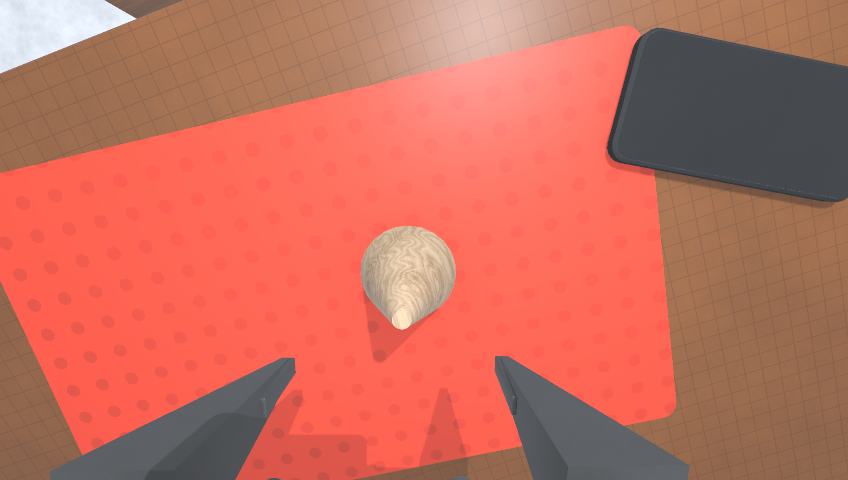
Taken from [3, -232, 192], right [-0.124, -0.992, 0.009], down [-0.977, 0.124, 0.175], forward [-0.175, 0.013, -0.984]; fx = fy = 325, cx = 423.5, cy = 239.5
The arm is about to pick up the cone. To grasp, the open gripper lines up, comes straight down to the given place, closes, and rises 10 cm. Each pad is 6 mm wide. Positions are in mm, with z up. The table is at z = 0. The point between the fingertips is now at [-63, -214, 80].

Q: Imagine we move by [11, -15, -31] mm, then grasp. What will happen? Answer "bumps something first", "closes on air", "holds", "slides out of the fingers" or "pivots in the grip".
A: holds

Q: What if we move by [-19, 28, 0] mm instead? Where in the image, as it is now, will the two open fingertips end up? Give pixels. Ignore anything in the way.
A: [233, 418] and [426, 417]

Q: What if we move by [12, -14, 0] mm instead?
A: [326, 331] and [528, 330]

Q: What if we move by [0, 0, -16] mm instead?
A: [308, 344] and [485, 343]

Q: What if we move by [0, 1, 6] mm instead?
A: [285, 374] and [494, 372]
